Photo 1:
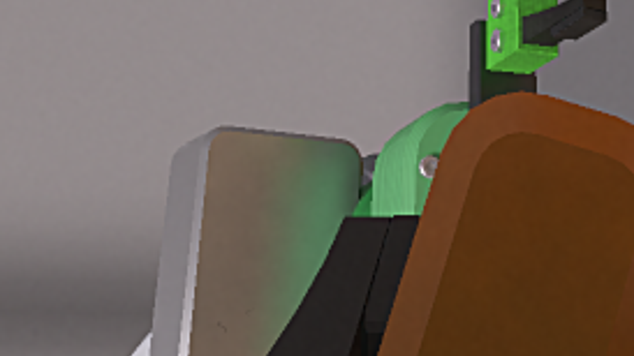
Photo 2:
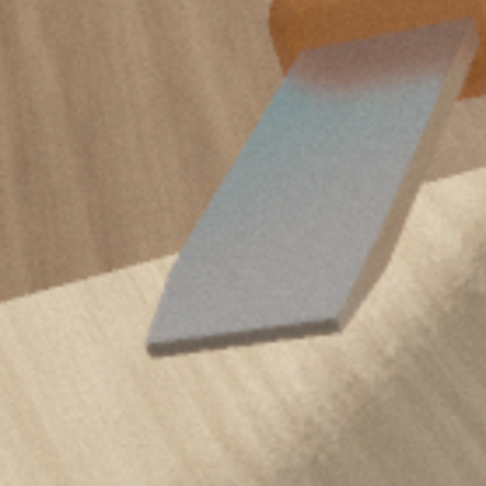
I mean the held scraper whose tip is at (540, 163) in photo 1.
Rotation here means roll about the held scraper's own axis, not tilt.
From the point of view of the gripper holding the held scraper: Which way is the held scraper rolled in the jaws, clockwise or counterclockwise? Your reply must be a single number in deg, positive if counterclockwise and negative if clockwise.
-17
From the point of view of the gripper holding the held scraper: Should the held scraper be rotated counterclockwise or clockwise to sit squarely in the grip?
Counterclockwise
